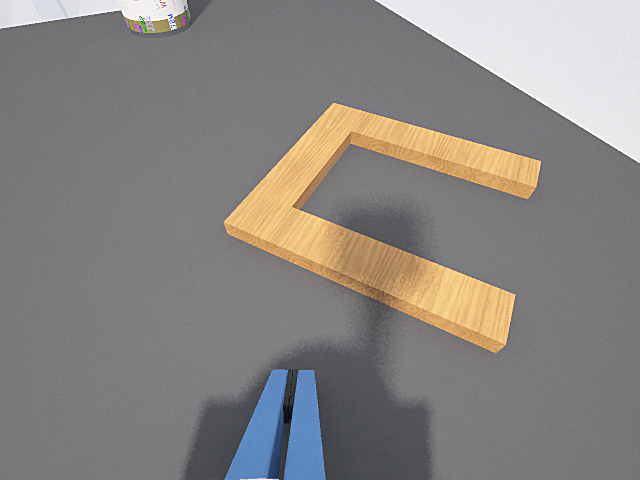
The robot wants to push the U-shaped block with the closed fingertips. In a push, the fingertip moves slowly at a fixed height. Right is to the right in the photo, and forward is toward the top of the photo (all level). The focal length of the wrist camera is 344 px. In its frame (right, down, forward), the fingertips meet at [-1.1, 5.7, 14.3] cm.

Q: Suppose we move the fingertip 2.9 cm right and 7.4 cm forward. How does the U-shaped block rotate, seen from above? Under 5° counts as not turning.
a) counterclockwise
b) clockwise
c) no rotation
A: c
